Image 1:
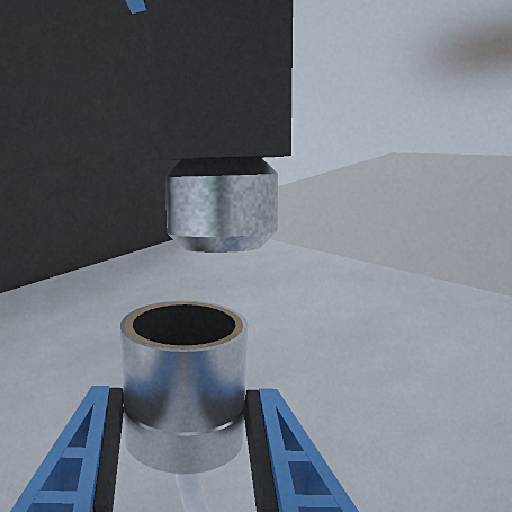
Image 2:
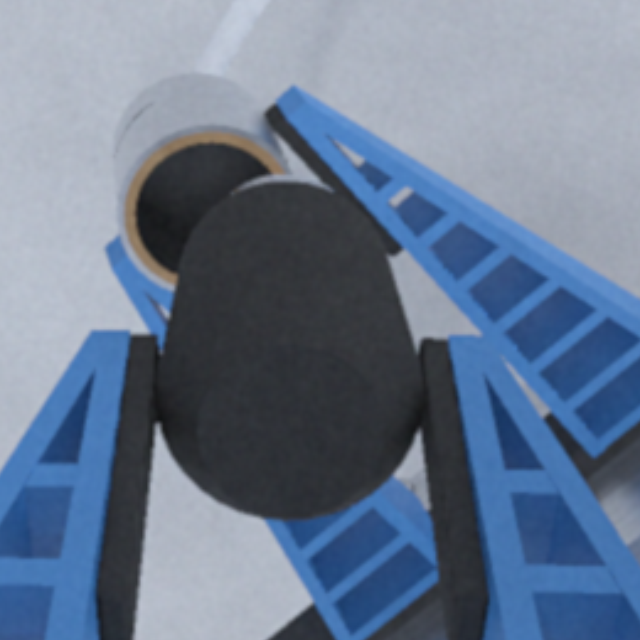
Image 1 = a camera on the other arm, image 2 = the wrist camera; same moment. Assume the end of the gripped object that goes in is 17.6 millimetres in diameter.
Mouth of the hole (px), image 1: [183, 323]
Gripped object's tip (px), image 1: [222, 247]
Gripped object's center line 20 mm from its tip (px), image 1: [220, 117]
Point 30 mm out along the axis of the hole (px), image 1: [183, 147]
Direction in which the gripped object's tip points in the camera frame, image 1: [0.03, 0.98, 0.22]
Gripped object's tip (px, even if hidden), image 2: [283, 246]
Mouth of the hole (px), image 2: [209, 213]
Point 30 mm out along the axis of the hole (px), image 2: [236, 319]
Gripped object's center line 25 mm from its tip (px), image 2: [286, 319]
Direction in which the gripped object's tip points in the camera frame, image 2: [0.00, -0.24, 0.97]
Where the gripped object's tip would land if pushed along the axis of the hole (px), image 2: [266, 200]
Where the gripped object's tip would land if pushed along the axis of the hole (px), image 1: [220, 331]
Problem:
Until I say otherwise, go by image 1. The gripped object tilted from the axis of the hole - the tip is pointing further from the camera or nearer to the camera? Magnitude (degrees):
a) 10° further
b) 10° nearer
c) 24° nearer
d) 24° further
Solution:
b
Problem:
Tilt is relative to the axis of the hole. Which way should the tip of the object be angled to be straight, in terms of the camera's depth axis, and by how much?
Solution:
Away from the camera, 10°
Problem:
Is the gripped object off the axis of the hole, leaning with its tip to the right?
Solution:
Yes
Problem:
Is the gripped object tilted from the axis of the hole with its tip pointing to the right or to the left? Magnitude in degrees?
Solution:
2° right
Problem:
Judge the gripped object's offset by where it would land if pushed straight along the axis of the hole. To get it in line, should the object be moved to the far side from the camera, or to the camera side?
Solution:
To the far side from the camera, 3.2 mm.
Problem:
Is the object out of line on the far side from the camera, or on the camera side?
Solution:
On the camera side, 3.2 mm.
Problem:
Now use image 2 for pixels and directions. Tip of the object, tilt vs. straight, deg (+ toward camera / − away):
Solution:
-9°
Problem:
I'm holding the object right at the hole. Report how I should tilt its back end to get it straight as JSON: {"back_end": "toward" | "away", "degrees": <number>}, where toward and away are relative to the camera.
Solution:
{"back_end": "away", "degrees": 9}
